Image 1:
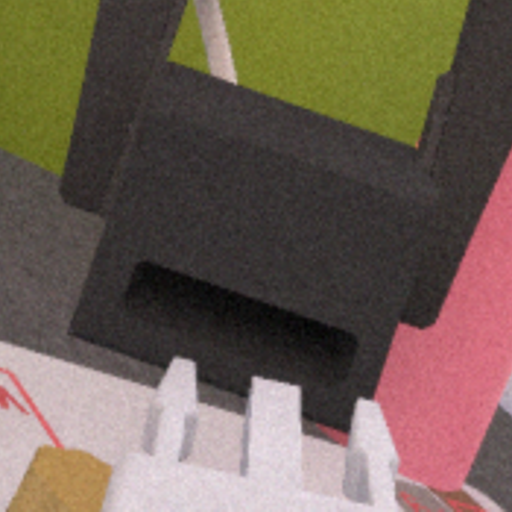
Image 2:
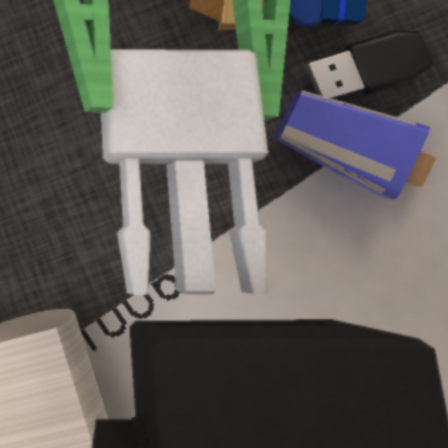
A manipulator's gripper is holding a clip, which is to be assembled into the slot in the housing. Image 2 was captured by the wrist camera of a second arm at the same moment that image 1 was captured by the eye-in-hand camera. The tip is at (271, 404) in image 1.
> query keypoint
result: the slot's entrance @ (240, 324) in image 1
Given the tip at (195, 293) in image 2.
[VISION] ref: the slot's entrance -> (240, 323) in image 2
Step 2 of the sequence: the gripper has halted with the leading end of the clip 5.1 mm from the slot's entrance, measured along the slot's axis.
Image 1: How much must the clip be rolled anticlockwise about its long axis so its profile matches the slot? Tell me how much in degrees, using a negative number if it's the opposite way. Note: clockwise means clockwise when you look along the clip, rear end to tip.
-7
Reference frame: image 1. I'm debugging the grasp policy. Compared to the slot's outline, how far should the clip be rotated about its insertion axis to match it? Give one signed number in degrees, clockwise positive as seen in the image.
7°
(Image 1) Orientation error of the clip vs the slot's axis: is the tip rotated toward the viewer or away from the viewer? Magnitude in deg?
0°
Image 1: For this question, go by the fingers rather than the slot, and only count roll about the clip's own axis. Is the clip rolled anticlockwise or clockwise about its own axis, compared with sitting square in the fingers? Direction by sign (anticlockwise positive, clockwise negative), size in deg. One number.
-11
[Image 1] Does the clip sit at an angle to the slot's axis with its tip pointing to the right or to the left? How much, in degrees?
1° right
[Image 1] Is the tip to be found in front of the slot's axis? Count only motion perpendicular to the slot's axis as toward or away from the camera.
No
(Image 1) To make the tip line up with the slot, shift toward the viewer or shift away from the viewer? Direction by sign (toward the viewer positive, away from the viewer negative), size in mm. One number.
7.6
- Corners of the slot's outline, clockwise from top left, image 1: (137, 257), (362, 336), (343, 392), (118, 312)
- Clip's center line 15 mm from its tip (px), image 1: (269, 466)
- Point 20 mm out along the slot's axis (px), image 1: (235, 395)
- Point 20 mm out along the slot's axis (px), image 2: (227, 214)
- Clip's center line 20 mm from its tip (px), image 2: (187, 191)
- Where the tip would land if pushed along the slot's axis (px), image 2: (198, 320)
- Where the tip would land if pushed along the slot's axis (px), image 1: (271, 386)
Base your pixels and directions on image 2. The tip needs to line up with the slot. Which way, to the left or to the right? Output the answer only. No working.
Right
